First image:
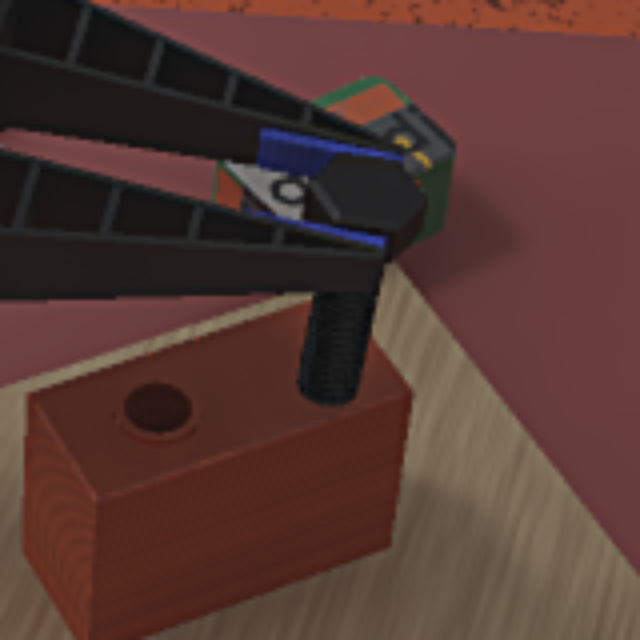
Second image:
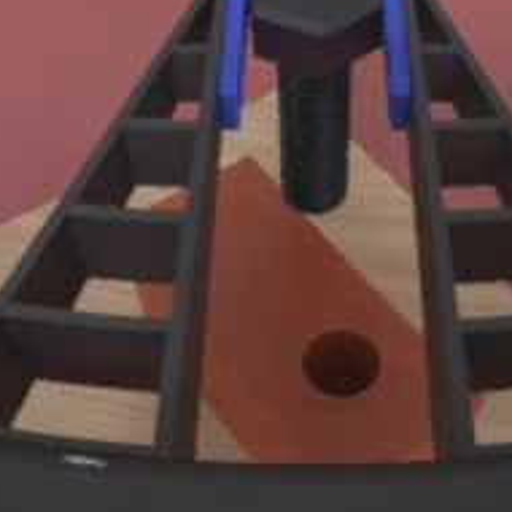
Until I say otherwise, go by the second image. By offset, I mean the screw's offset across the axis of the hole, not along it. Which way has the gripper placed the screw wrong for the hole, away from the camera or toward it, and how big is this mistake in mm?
Away from the camera, 30 mm.
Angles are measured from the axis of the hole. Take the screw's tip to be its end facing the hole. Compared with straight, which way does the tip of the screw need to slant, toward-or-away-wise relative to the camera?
Away from the camera
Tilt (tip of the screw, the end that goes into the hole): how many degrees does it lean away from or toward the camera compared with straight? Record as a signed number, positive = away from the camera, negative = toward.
-3°
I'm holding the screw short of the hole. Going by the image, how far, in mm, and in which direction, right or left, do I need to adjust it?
7 mm, right
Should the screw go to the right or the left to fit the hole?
It should go to the right.
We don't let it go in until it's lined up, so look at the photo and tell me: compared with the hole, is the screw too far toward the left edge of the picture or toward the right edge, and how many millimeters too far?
Toward the left edge, 7 mm
